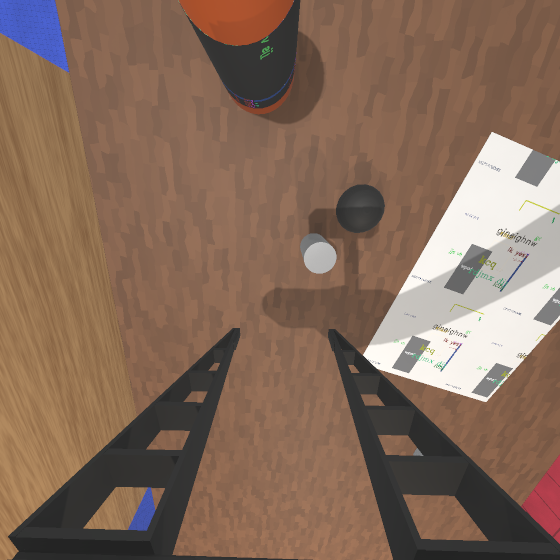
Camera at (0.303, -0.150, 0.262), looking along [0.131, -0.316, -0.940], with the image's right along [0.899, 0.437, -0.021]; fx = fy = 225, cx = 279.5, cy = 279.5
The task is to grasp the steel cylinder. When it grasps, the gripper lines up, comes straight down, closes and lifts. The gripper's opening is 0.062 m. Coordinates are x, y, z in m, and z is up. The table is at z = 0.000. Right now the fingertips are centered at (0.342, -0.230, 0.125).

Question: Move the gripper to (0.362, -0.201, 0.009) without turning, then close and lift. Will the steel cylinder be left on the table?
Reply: Yes

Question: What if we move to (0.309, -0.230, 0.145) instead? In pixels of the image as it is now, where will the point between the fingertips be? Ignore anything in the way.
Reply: (234, 329)

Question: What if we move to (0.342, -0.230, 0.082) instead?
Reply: (284, 305)

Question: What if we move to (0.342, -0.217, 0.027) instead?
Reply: (289, 273)
